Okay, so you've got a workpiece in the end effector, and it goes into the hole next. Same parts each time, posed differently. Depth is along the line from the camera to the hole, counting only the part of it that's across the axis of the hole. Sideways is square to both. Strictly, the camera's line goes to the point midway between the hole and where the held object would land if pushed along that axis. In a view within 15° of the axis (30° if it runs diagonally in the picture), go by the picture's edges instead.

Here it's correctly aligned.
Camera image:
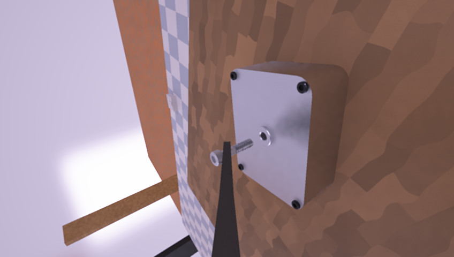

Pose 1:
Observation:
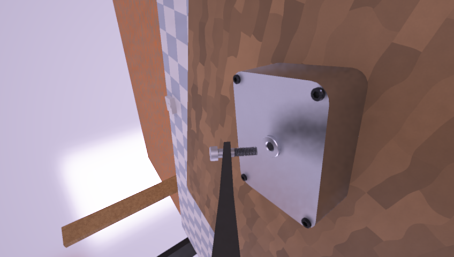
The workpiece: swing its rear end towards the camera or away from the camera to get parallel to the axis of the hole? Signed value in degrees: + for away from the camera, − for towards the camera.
-19
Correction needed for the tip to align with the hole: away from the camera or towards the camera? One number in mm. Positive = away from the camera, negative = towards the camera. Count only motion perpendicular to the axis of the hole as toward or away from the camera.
-5
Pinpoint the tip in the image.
(256, 150)
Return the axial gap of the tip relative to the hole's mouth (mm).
7 mm

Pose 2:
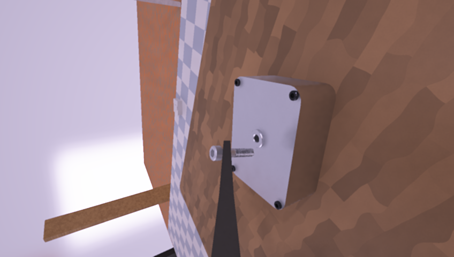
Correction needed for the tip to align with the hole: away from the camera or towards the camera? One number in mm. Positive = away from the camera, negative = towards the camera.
13
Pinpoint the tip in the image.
(251, 152)
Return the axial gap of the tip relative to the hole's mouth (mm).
17 mm

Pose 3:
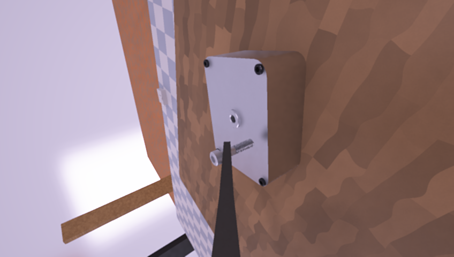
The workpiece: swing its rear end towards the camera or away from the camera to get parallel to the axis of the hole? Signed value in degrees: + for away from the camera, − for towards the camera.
-3
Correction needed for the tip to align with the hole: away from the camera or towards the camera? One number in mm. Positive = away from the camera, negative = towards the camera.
18
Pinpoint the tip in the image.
(251, 142)
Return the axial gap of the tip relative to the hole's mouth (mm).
4 mm

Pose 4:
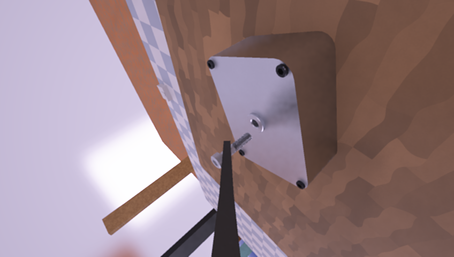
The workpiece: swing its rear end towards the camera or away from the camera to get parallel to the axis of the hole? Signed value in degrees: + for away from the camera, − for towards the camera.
0
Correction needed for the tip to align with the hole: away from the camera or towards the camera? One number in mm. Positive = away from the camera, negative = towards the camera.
-4
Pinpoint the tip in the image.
(249, 135)
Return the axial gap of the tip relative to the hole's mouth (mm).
7 mm

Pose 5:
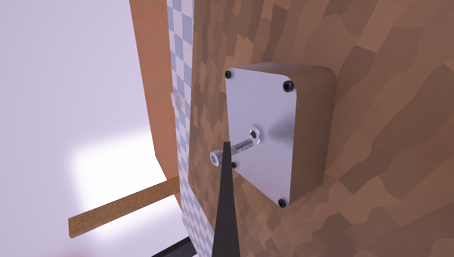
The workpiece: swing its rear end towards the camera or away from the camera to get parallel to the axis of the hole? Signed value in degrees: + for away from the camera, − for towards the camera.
1
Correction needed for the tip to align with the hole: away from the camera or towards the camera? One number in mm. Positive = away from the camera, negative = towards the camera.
6
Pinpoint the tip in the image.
(250, 142)
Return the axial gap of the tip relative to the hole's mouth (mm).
8 mm

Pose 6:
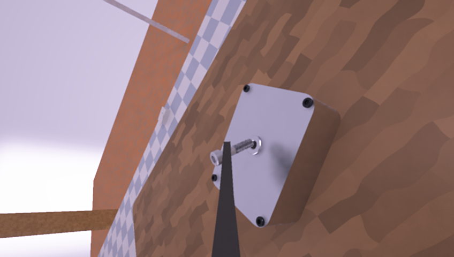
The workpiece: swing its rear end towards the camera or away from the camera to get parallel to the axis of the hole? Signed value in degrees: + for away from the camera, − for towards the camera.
-4
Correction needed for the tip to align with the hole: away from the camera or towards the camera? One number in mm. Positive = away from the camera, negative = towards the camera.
8
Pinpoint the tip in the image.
(250, 142)
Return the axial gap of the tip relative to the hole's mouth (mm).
10 mm

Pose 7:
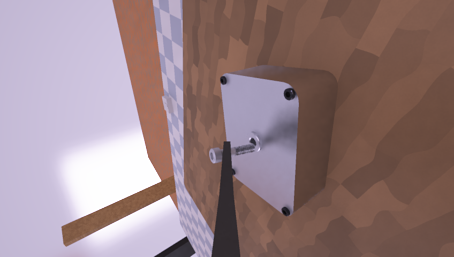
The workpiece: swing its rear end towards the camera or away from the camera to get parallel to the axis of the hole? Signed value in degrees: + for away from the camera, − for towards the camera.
-2
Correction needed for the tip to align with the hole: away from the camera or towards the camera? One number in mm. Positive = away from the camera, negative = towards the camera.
3
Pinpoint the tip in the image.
(253, 147)
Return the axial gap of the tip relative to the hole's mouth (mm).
4 mm
